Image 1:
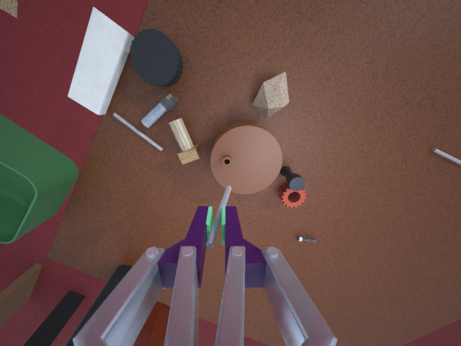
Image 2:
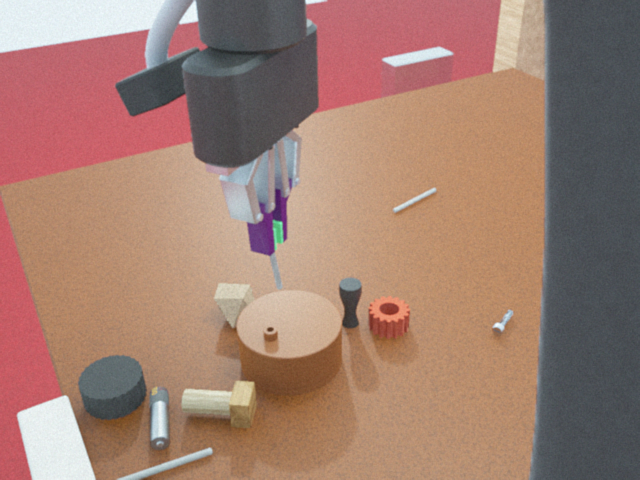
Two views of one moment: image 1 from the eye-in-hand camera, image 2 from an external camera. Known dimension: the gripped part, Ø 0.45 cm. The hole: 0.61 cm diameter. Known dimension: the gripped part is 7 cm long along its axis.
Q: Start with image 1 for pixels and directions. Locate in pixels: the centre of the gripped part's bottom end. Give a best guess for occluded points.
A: (229, 187)

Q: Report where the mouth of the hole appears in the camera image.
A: (227, 161)

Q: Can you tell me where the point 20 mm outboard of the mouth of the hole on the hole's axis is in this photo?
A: (227, 168)

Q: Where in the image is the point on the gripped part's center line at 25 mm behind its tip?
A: (224, 201)

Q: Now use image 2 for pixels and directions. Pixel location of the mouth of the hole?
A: (270, 329)

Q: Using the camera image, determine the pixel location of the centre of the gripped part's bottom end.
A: (279, 287)

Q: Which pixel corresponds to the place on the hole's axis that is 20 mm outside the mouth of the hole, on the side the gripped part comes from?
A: (268, 309)

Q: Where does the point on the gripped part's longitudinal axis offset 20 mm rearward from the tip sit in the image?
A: (275, 267)

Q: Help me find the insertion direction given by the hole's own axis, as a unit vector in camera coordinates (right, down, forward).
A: [0.02, 0.84, 0.54]

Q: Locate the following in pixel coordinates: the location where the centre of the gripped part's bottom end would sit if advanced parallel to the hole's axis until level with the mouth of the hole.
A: (282, 331)

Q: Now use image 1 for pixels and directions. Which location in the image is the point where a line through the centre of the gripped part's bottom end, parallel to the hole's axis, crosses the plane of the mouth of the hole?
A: (228, 170)

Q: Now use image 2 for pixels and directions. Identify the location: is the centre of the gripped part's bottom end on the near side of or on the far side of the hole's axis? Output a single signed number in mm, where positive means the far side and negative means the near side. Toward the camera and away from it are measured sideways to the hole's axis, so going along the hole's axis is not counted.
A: -3.8

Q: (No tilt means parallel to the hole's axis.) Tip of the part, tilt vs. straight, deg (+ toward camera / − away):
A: -7°

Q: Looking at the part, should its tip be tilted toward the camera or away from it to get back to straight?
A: toward

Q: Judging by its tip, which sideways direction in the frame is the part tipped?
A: Right

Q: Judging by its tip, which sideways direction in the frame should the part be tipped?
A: Left
